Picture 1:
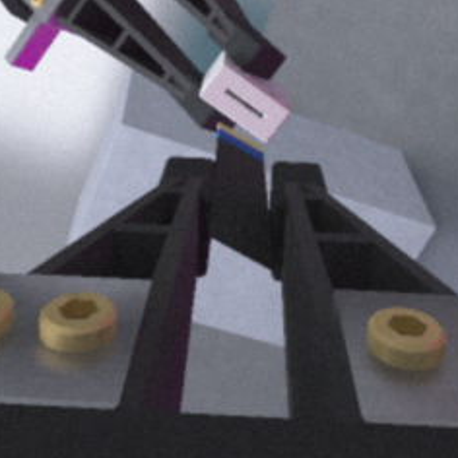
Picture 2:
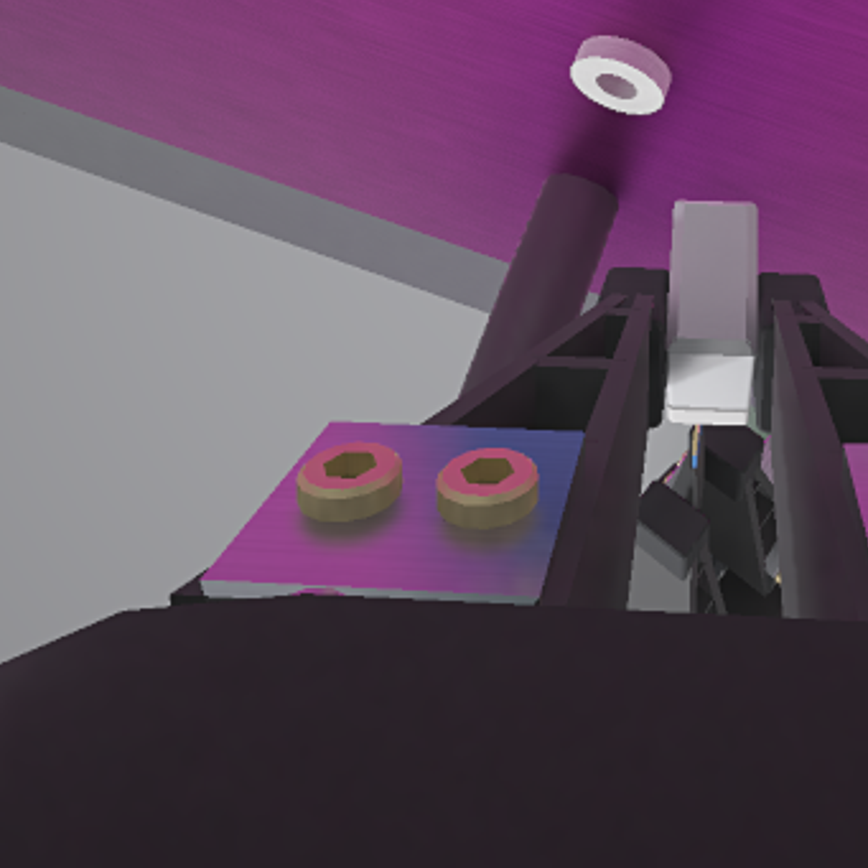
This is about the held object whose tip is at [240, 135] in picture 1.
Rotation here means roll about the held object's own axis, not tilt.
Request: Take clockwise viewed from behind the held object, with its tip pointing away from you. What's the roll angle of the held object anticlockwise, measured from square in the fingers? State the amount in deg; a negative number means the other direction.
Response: -28
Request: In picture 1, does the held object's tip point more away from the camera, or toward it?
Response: away
